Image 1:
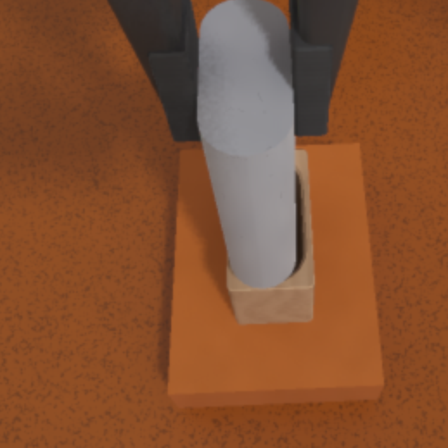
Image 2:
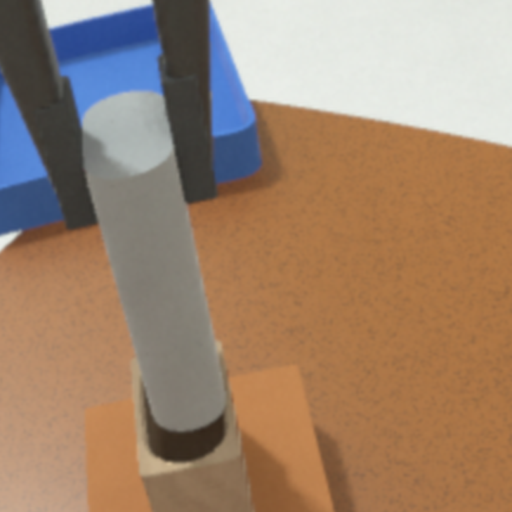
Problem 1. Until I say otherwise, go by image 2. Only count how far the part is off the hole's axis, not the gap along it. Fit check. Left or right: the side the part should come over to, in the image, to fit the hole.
Left
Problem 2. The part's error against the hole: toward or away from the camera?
Away
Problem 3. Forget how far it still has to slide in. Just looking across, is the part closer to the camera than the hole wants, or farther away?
farther away
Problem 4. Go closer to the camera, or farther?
Closer.
